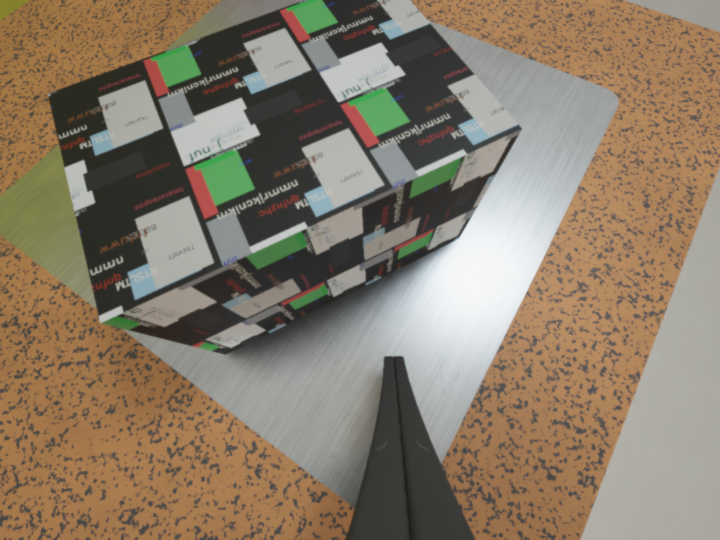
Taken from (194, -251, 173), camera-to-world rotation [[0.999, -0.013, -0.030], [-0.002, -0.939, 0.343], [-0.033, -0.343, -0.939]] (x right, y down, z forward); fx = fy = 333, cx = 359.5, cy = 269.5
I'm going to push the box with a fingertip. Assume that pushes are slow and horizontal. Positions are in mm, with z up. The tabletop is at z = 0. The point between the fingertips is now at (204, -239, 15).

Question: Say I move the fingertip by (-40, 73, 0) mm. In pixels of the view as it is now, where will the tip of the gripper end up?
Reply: (313, 222)

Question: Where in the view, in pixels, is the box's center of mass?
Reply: (297, 181)

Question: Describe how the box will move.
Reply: It slides along with almost no turn.

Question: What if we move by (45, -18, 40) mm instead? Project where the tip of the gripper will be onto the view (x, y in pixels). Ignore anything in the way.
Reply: (542, 408)

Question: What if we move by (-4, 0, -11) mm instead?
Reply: (384, 364)

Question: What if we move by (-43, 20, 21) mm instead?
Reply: (293, 311)
